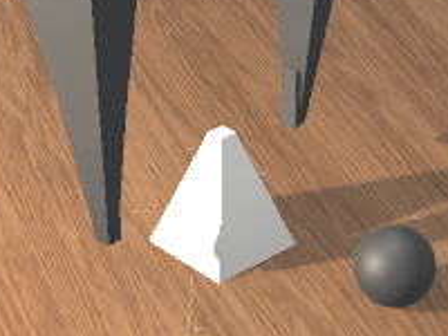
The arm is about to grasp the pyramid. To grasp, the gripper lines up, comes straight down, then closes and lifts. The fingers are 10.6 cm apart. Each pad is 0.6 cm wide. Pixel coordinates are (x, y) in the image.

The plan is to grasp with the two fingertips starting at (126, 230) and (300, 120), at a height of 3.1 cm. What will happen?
It's held firmly, and lifts cleanly.
